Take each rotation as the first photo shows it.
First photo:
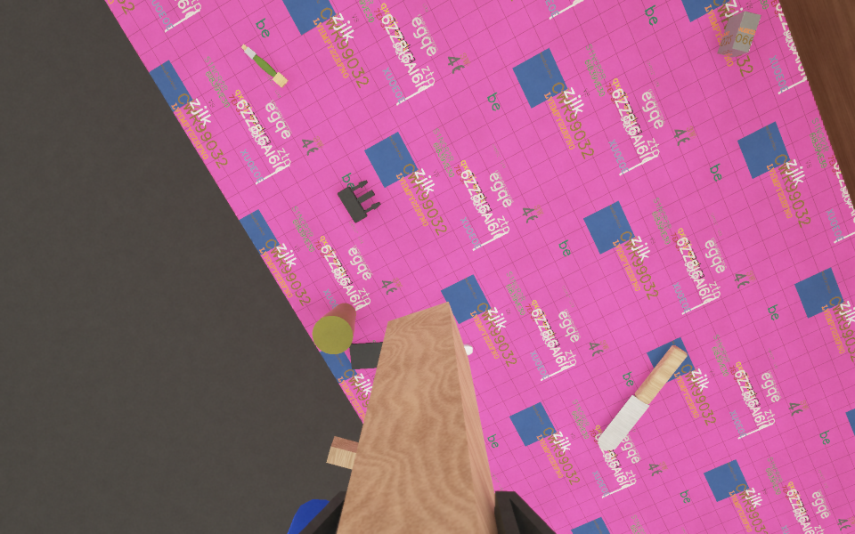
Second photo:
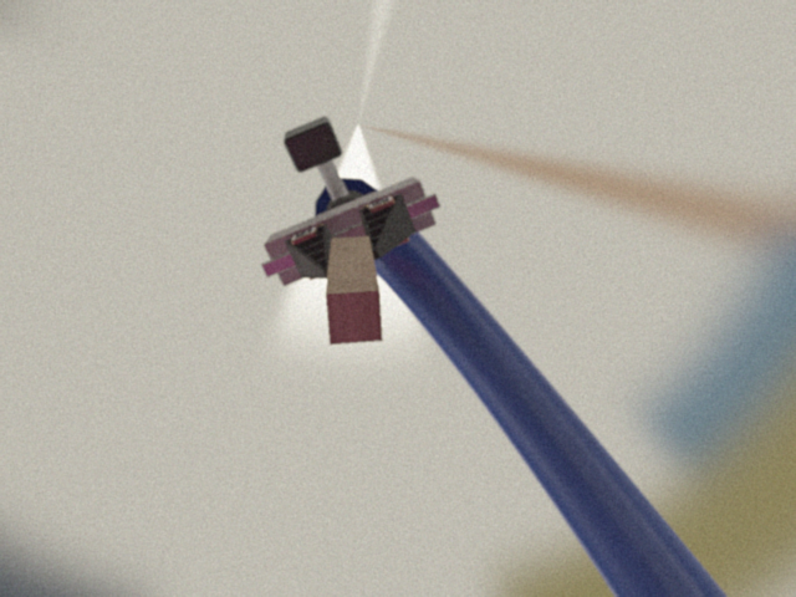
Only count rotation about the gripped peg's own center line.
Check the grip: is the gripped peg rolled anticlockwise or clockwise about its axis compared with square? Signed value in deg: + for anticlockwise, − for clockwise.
18.9

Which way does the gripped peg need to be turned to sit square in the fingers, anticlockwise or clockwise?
Clockwise
